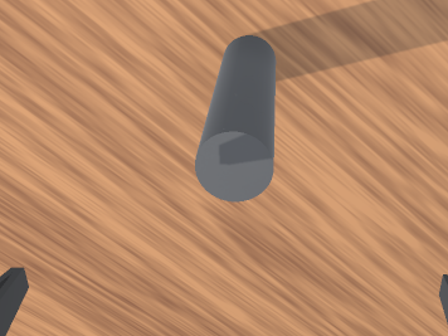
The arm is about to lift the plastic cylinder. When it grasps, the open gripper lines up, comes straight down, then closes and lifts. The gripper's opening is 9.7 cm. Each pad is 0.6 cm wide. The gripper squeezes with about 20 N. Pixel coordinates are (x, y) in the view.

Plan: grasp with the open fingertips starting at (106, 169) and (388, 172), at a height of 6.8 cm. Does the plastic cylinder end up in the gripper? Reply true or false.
false
